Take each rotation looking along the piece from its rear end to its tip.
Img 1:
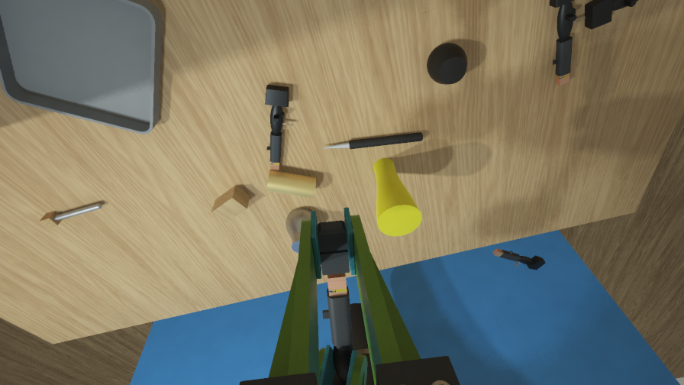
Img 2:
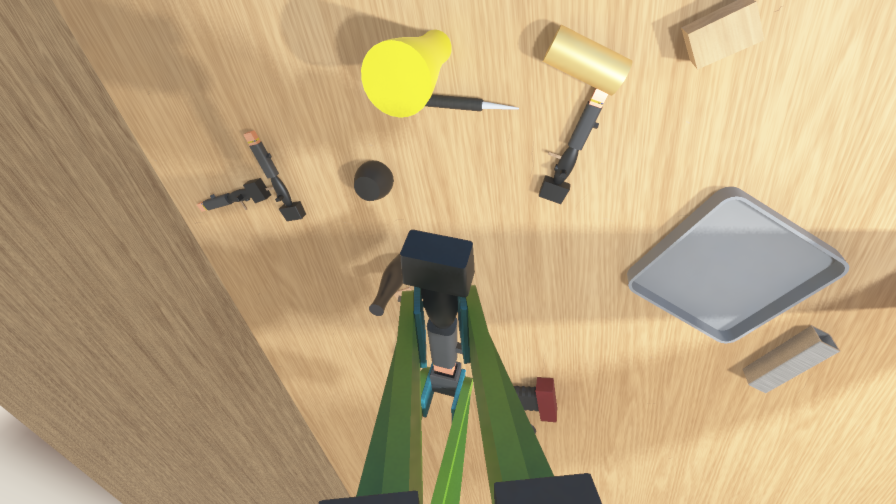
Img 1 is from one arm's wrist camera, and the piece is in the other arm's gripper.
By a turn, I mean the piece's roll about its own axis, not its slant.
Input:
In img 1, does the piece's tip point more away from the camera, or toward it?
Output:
toward
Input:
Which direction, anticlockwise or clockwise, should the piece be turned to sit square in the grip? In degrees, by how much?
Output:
20° anticlockwise
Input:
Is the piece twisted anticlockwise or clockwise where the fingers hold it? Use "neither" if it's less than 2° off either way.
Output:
clockwise
